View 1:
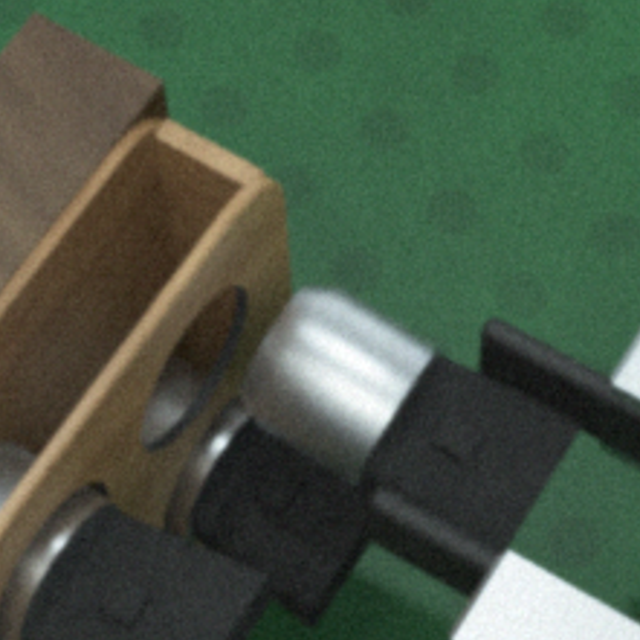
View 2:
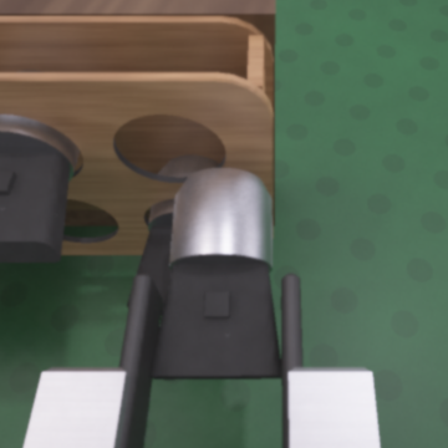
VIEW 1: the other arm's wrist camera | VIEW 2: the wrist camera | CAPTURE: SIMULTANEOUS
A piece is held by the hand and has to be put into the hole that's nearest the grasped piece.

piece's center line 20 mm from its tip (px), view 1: (400, 418)
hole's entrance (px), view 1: (195, 369)
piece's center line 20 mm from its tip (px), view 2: (221, 270)
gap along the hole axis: 4.4 mm
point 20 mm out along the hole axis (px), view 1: (324, 442)
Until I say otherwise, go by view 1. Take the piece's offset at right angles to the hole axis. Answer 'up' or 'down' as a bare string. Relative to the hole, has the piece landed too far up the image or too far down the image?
up
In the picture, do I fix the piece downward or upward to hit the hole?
Fix it downward in the picture.
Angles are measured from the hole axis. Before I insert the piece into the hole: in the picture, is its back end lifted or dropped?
Dropped
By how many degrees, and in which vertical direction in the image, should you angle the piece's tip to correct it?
2.7° down
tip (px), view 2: (224, 185)
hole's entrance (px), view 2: (170, 152)
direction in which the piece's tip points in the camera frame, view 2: [-0.01, -0.91, 0.42]
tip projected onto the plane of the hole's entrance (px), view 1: (247, 324)
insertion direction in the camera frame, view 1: [-0.85, -0.47, 0.22]
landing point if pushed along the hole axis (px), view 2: (225, 169)
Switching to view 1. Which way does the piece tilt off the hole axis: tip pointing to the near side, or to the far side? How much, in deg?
near side, 8.2 degrees
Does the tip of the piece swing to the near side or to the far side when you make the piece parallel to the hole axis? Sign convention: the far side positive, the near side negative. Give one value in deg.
8.2
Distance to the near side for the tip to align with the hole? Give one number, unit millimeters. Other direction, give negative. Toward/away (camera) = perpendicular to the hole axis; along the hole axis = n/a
10.5
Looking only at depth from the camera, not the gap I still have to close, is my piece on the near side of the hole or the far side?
It's on the far side.
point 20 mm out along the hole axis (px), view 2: (159, 230)
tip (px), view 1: (274, 339)
